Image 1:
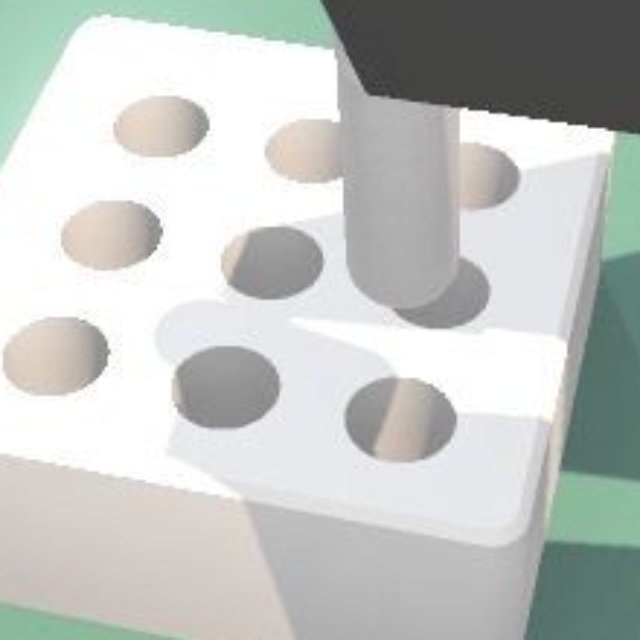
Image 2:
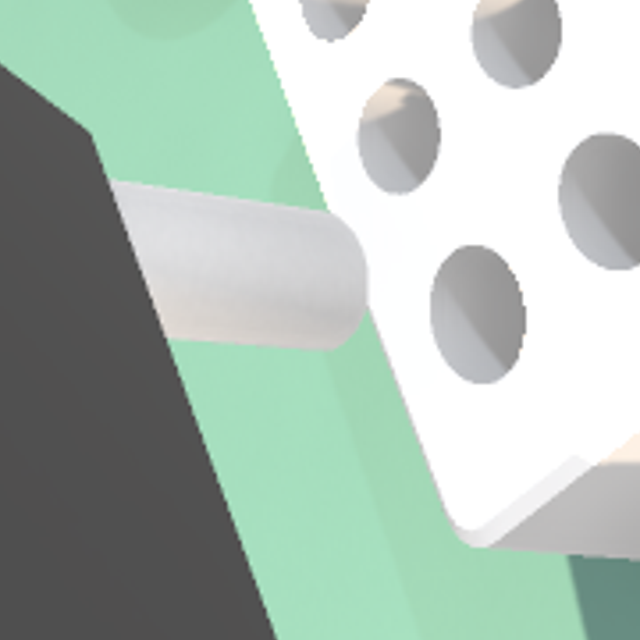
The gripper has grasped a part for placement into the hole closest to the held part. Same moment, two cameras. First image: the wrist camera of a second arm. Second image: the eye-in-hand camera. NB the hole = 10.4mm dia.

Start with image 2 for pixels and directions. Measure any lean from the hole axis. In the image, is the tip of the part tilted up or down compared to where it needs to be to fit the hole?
up

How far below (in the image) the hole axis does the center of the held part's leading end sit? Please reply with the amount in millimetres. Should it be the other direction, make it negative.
0.0

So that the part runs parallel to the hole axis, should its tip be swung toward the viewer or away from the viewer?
away
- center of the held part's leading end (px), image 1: (402, 268)
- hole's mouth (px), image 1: (400, 418)
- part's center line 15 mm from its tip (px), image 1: (400, 153)
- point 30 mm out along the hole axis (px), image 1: (404, 183)
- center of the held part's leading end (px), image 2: (331, 280)
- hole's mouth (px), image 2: (476, 312)
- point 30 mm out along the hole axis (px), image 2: (247, 261)
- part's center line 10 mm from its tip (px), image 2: (239, 269)
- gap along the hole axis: 19.9 mm
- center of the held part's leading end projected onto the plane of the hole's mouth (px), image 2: (476, 312)
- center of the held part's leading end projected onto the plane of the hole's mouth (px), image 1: (400, 418)
